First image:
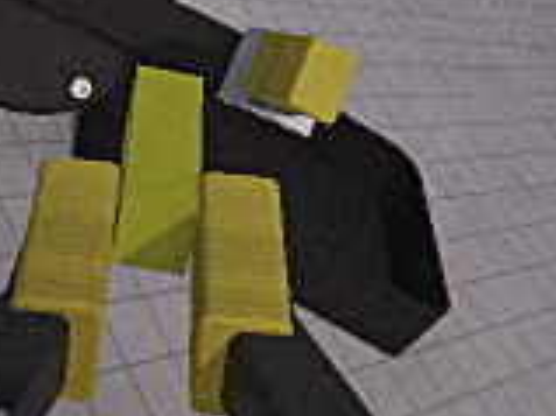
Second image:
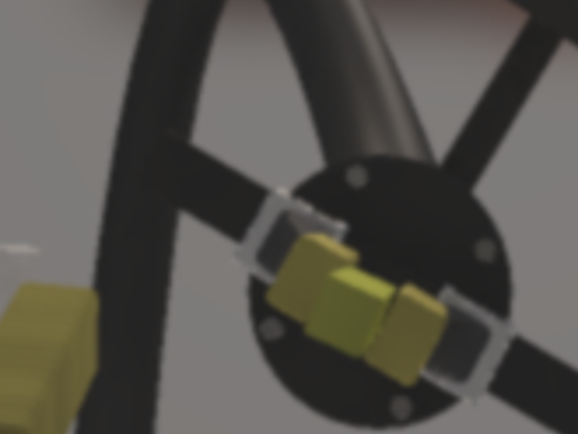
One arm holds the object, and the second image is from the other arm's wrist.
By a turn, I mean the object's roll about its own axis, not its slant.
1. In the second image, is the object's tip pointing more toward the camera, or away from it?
toward
